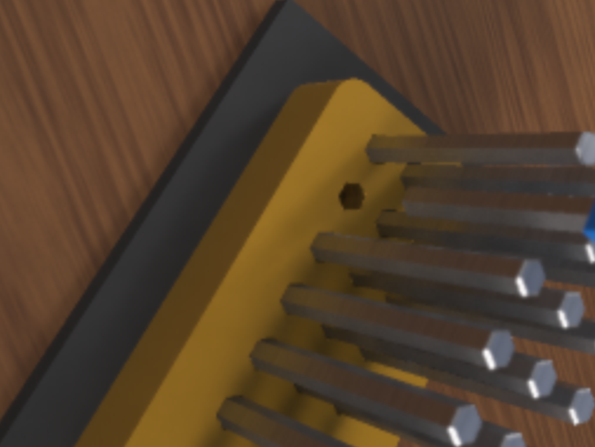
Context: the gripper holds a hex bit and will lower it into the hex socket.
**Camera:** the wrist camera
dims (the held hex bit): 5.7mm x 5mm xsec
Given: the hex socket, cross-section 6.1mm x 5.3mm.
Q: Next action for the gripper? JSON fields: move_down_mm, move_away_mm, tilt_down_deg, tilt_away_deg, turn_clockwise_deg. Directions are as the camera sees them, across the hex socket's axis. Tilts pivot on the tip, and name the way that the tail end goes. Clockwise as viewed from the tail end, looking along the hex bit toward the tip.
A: {"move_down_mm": 0.0, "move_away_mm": 0.0, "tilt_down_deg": 0, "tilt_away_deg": 0, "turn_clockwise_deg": 0}
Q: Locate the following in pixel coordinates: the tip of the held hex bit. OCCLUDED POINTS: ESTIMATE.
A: (413, 201)
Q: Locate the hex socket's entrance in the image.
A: (352, 197)
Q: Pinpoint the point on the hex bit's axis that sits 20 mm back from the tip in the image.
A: (489, 207)
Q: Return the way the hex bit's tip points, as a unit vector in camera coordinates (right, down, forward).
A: [-0.68, -0.01, 0.74]
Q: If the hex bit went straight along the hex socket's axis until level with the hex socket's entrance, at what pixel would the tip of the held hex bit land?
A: (352, 197)
